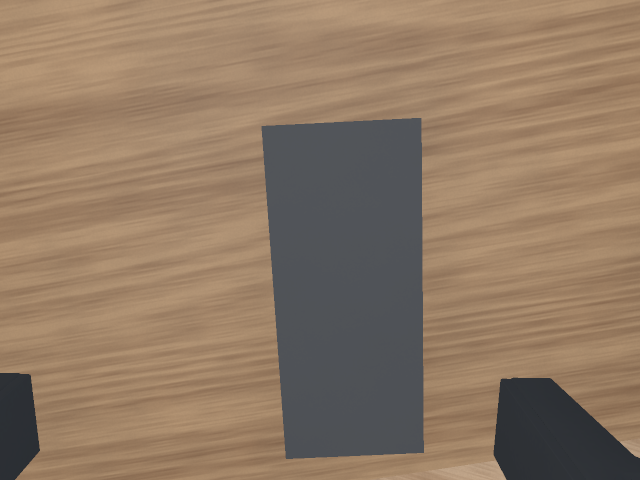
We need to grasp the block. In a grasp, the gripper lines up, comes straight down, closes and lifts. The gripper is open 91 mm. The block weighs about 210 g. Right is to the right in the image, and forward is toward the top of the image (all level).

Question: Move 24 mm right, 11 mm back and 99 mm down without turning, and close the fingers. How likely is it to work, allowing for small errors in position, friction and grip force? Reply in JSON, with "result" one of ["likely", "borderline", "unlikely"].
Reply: {"result": "likely"}

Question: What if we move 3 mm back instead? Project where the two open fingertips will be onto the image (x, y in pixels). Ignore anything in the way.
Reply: (38, 425) and (494, 429)

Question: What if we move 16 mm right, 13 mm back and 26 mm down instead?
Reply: (161, 401) and (520, 405)

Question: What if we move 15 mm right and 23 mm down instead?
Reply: (149, 360) and (525, 363)
